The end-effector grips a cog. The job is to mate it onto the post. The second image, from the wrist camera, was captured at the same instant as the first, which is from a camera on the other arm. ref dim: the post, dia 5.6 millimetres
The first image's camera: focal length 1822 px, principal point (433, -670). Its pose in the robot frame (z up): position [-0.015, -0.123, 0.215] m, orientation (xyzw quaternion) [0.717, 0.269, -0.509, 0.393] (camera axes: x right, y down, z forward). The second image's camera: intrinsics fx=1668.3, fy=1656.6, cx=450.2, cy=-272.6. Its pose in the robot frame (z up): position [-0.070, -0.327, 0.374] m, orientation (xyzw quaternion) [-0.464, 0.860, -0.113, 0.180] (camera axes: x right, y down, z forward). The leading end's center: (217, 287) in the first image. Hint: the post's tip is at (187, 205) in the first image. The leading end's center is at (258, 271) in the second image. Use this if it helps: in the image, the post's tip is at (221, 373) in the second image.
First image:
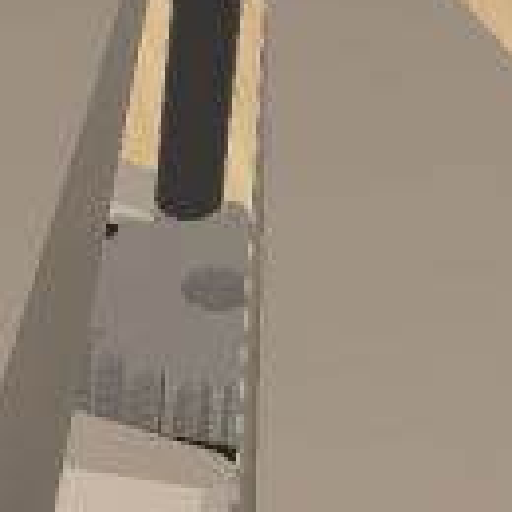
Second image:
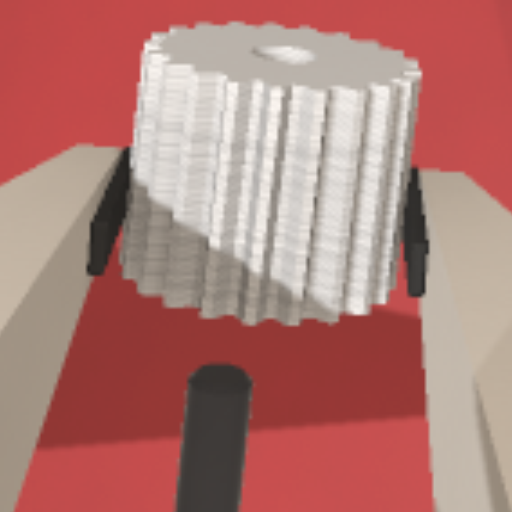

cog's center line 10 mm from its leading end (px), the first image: (207, 399)
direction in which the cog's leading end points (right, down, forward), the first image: [0.10, -0.99, -0.12]
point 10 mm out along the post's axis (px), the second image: (233, 259)
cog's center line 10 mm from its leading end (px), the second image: (271, 158)
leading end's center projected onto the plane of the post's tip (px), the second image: (248, 362)
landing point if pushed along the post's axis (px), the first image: (226, 194)
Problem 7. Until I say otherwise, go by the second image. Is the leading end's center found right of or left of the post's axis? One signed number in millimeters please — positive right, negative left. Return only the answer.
2.3
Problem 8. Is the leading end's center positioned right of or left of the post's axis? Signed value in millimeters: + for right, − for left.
2.3
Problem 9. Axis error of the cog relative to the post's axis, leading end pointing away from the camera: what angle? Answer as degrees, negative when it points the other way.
0
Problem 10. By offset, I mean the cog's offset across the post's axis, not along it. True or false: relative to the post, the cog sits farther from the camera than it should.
True
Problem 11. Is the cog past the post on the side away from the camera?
Yes
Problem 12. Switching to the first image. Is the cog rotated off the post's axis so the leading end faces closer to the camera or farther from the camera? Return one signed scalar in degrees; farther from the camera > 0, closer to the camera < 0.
-1
